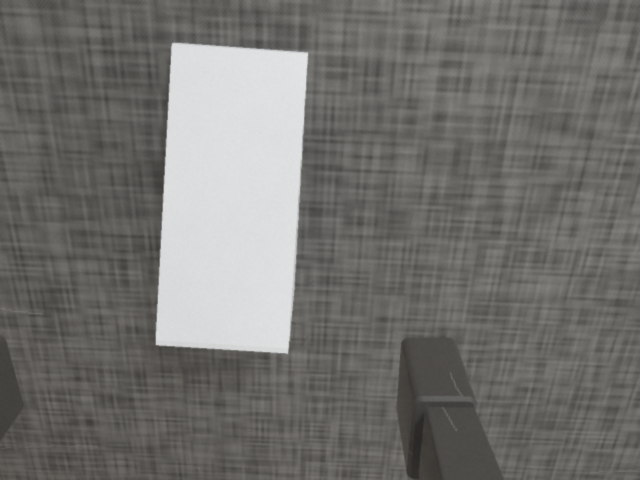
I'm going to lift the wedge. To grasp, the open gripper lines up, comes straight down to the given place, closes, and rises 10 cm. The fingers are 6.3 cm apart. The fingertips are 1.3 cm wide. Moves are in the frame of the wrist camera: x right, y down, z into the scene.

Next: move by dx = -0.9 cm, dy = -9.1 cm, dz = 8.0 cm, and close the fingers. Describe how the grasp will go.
The fingers miss it, and close on air.

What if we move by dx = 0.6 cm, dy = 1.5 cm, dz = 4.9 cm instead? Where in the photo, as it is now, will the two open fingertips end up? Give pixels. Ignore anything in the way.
[145, 387] and [397, 389]

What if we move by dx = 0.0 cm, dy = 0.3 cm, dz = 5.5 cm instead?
[127, 334] and [369, 336]

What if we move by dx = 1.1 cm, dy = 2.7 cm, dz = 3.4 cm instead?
[144, 458] and [426, 460]

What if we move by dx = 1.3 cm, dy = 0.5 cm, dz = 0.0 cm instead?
[92, 401] and [474, 405]

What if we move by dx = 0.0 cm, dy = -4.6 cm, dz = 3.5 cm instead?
[98, 134] and [377, 135]

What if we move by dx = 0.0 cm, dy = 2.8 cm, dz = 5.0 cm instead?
[122, 436] and [372, 438]

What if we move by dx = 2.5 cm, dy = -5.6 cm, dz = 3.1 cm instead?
[204, 83] and [492, 84]
